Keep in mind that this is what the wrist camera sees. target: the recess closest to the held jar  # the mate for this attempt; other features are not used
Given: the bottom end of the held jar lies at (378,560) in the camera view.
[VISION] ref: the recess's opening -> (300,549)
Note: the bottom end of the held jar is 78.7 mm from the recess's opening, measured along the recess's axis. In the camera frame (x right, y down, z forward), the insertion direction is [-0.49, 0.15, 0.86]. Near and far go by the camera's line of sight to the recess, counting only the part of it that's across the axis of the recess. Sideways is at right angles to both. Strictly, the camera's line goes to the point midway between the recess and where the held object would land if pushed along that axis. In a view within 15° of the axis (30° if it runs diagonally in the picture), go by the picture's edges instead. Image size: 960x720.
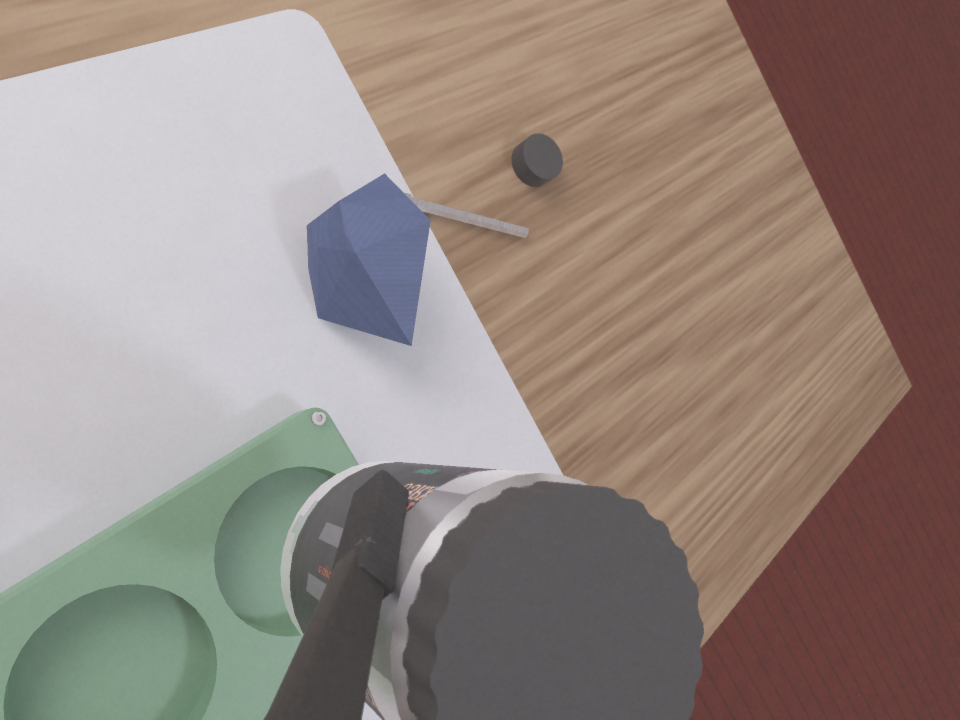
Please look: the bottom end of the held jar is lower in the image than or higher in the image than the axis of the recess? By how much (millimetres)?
higher, 4.0 mm

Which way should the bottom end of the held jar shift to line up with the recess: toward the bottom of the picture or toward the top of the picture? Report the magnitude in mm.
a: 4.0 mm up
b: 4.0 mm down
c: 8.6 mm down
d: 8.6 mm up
b

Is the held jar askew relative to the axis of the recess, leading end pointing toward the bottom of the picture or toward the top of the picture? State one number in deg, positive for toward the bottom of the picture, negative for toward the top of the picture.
-3.2

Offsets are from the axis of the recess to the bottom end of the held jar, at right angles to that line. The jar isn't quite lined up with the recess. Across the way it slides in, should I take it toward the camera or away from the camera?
toward

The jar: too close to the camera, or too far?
Too far

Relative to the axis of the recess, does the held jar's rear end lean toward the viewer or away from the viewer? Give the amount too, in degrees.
toward, 1.2°
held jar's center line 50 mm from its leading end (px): (447,591)
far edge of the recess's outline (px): (373,570)
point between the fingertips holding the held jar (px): (492,586)
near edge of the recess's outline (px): (220,526)
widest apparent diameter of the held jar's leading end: 193 px
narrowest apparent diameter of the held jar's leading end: 170 px
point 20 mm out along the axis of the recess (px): (315,554)
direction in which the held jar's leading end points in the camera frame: [-0.46, 0.11, 0.88]
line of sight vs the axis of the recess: 16.6°
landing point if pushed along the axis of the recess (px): (306,540)
